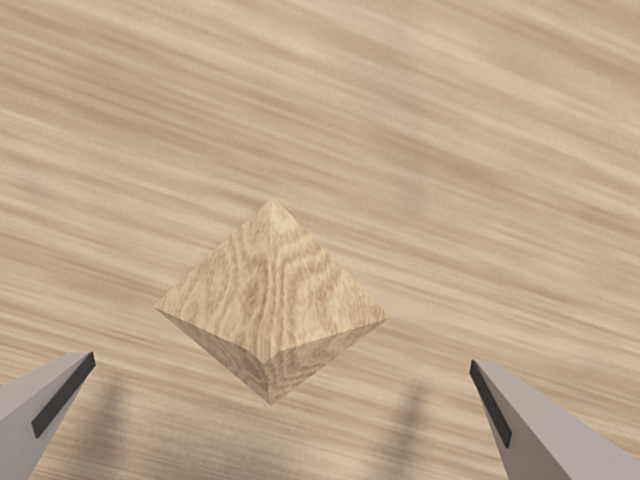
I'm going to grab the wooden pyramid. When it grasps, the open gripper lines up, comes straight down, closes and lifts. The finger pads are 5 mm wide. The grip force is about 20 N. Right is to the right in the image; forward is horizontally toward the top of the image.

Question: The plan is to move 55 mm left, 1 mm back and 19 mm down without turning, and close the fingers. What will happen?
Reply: A finger hits the wooden pyramid on the way in.

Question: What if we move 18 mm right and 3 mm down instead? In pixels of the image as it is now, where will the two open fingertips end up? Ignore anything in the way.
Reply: [165, 351] and [531, 359]

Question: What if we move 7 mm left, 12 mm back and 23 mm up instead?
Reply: [25, 463] and [465, 472]

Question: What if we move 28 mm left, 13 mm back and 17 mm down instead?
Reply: [43, 360] and [362, 367]
